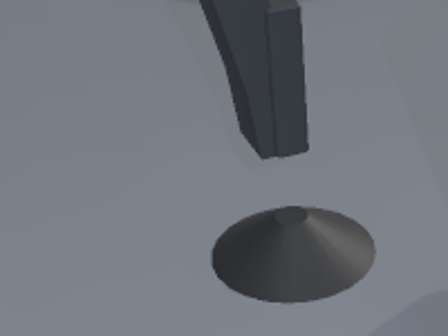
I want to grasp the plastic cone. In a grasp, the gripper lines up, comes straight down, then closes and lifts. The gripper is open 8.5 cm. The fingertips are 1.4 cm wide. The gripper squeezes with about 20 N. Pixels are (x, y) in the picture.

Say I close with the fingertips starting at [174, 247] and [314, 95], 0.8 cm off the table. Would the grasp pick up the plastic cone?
No.
